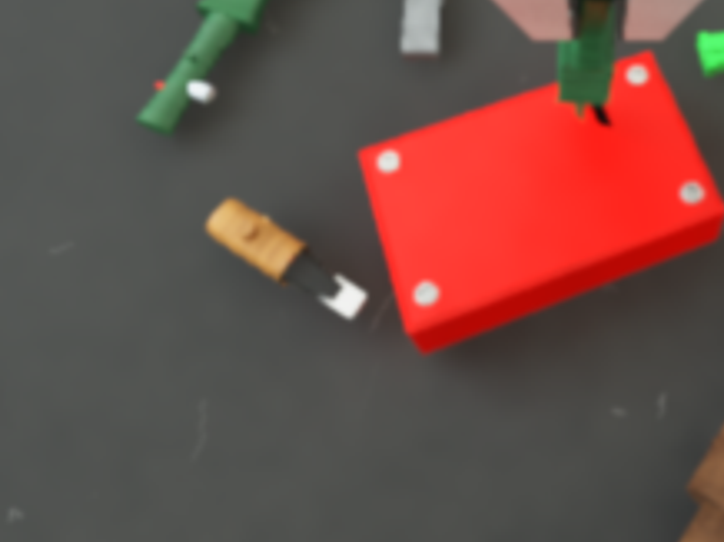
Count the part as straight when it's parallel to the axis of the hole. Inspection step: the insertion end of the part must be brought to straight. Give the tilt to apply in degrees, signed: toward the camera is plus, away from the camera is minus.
-3°
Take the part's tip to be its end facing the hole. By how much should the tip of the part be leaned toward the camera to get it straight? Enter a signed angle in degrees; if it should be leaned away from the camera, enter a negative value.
-3°
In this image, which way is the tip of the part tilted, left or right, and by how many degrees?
Left, 5 degrees
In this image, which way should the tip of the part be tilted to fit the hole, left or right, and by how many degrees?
Right, 5 degrees
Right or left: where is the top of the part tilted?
right
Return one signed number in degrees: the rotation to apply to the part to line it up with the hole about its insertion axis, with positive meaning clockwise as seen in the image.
-21
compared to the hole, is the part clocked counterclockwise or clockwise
clockwise
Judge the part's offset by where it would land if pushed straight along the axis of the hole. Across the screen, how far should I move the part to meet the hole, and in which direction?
4.4 mm to the right
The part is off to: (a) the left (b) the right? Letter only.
a
